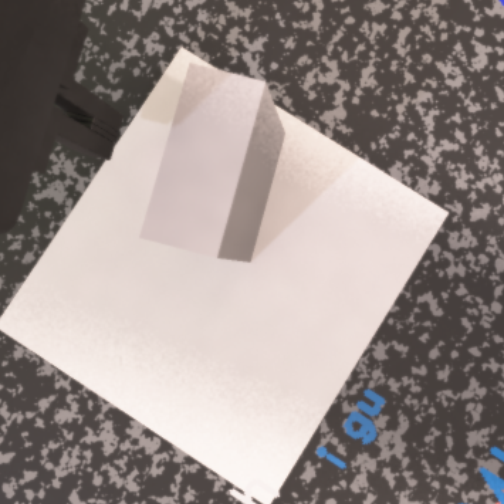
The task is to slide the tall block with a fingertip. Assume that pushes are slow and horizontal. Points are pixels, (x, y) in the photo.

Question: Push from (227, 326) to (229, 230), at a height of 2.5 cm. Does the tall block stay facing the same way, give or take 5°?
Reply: Yes.
